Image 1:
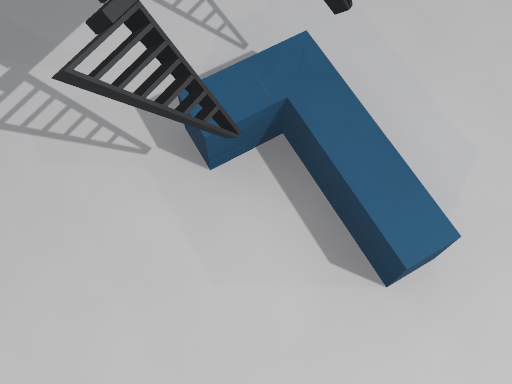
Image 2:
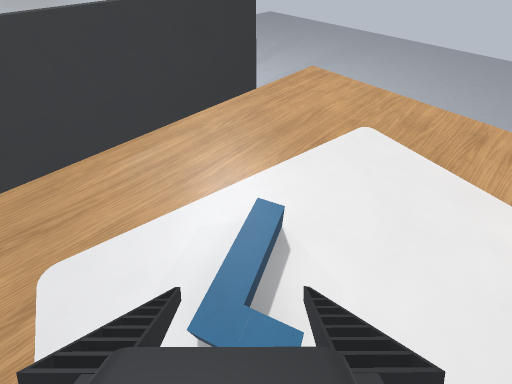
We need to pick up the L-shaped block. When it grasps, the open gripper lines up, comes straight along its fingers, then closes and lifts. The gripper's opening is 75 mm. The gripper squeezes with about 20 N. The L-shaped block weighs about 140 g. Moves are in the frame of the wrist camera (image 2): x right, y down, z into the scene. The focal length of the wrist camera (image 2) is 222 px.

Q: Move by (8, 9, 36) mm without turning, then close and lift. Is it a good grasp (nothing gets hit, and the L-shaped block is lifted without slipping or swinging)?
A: No

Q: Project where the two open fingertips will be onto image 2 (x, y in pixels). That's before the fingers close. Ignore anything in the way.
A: (207, 283) and (304, 283)

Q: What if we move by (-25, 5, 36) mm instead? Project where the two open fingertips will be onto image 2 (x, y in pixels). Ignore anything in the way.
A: (164, 279) and (260, 278)

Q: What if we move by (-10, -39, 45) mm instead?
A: (187, 221) and (279, 220)
